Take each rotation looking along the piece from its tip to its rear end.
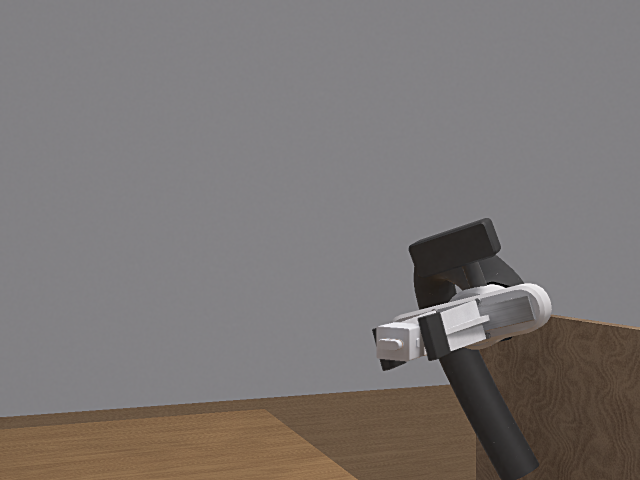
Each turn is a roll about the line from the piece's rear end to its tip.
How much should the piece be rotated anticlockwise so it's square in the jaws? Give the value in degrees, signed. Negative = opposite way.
16
